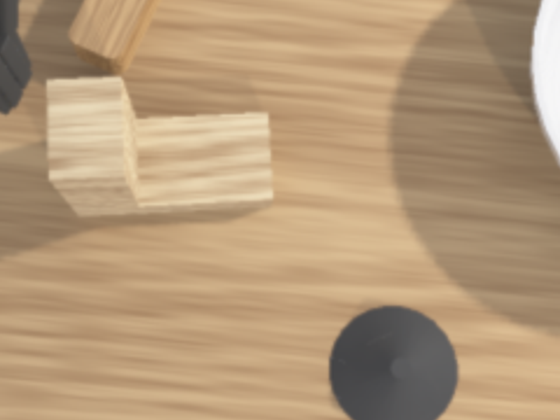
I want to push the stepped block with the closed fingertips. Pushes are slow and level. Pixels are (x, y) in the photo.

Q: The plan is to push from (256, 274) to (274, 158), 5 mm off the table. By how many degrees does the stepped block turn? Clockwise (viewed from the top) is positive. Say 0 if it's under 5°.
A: -29
